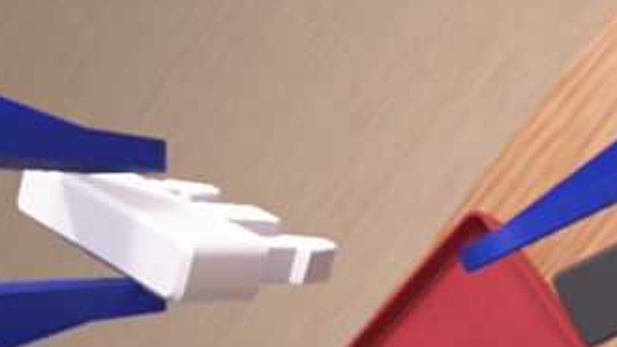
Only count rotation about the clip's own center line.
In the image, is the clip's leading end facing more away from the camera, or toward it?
away
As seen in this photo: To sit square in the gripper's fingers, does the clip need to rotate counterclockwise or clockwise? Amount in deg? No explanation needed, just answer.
counterclockwise, 19°
